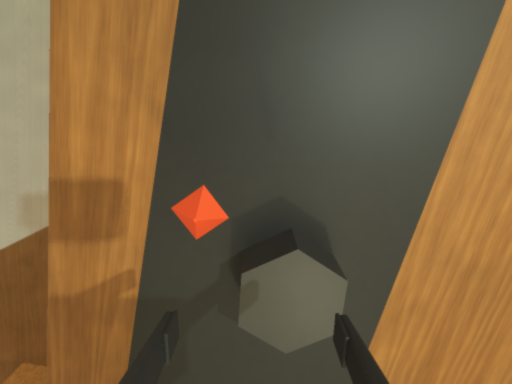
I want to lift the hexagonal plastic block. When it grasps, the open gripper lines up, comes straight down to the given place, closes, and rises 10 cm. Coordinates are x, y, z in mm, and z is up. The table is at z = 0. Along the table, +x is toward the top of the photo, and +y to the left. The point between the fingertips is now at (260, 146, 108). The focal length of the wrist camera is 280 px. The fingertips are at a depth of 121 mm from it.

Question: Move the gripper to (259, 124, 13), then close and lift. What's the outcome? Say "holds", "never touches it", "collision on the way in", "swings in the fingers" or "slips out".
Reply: slips out

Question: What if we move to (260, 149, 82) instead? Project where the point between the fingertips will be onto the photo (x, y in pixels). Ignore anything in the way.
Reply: (249, 289)

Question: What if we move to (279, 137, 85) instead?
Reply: (274, 259)

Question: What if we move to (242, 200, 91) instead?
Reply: (150, 331)

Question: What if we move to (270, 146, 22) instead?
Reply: (257, 228)
